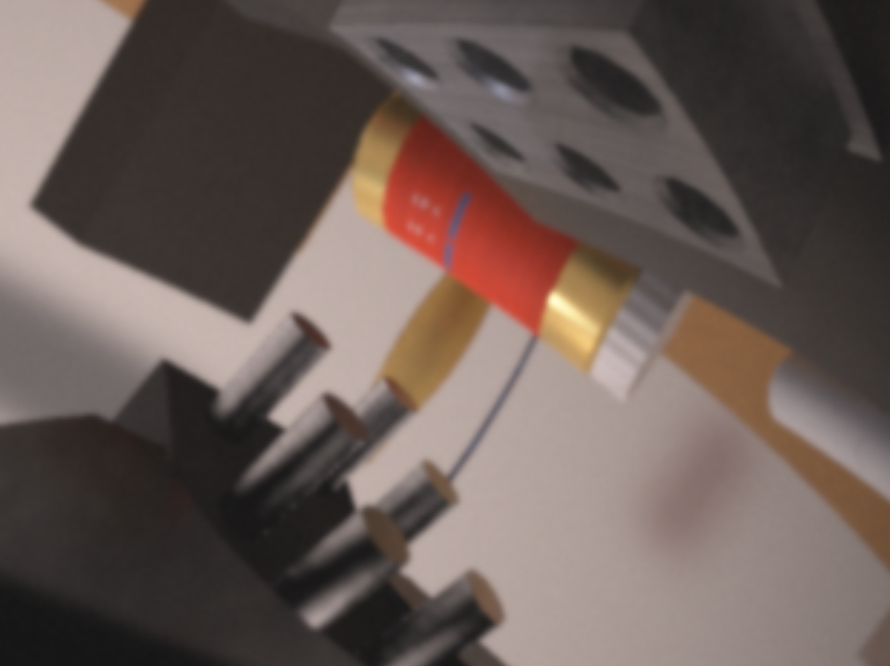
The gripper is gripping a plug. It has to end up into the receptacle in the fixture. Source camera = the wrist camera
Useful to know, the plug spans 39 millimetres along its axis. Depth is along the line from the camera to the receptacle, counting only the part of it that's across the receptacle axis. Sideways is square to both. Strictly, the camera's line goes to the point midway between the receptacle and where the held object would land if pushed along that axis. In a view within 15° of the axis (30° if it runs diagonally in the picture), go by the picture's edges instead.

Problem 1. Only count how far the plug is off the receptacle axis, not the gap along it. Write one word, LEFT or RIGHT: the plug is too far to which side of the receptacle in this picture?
RIGHT
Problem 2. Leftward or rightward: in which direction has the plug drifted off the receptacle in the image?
Rightward
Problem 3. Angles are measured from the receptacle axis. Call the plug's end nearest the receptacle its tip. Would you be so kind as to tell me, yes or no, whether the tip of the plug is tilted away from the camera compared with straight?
No
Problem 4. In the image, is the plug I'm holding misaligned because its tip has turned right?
Yes
